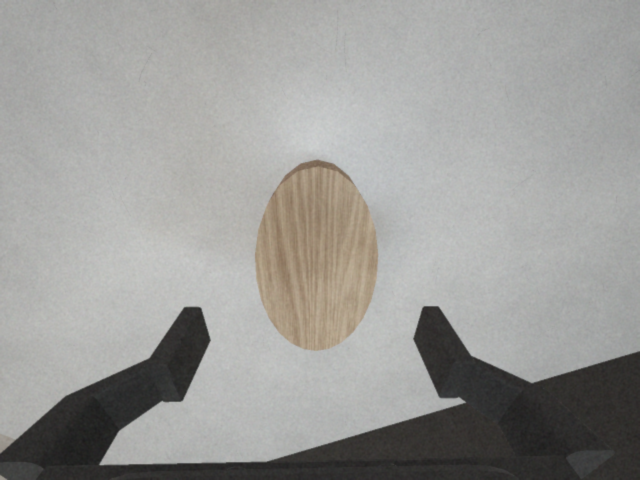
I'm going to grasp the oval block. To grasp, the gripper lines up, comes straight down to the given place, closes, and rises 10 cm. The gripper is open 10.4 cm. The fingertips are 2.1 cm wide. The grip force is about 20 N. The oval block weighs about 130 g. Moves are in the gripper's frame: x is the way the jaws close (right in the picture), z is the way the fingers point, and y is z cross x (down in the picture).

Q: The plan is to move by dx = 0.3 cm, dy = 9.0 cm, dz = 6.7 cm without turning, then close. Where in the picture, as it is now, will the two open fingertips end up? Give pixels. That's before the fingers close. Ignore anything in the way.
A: [259, 337] and [372, 336]

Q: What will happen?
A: It slips out as the fingers close.
